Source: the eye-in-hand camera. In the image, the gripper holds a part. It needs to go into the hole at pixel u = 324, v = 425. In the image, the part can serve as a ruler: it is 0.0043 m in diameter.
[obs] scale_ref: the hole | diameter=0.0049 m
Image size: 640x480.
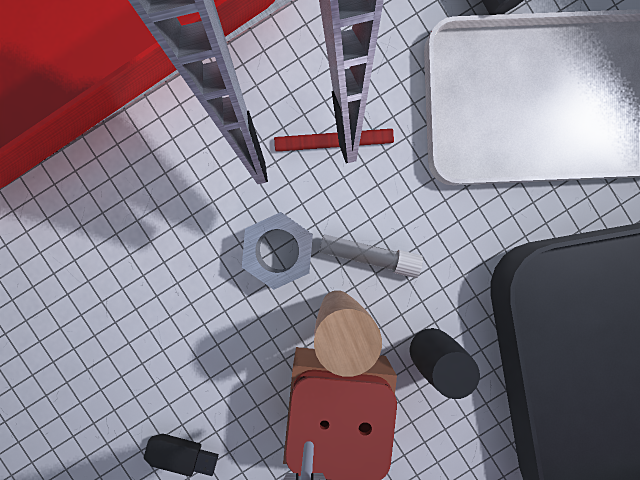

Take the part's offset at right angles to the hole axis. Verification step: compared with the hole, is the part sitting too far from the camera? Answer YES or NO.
NO
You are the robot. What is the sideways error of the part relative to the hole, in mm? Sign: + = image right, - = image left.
-7.5 mm
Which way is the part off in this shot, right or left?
It's off to the left.
